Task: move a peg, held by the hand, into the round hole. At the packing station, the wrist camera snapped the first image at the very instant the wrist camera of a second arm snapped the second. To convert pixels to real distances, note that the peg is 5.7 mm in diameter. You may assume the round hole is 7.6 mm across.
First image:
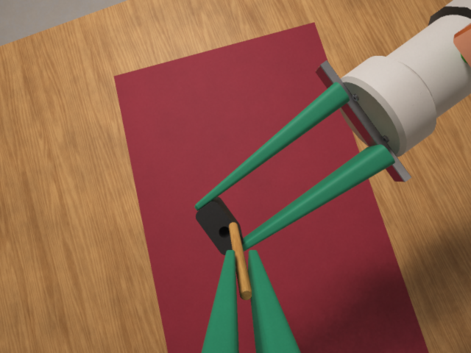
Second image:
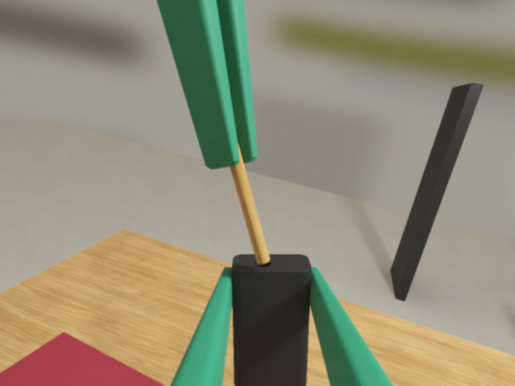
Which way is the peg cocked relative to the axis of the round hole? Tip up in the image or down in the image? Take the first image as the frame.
up

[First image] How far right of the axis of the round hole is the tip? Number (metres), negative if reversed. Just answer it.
+0.0057

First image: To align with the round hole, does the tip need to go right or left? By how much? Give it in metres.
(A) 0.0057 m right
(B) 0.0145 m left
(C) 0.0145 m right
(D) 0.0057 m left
D

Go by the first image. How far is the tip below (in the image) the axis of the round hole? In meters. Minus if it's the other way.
-0.0046

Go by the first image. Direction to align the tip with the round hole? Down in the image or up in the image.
down

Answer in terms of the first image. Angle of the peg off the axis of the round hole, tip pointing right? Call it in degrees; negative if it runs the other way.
-4

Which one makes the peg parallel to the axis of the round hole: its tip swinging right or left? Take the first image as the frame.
right
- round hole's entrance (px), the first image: x=224, y=232
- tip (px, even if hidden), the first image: x=233, y=226
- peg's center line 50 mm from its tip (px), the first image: x=241, y=267
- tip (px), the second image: x=263, y=262
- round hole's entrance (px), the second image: x=262, y=263
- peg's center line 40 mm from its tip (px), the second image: x=238, y=171
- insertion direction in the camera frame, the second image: [0.00, 0.97, 0.25]
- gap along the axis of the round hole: 0.0041 m
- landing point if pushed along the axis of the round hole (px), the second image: x=263, y=270
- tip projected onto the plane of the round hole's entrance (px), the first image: x=233, y=225

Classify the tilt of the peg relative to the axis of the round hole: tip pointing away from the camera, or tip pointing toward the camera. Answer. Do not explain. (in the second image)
toward
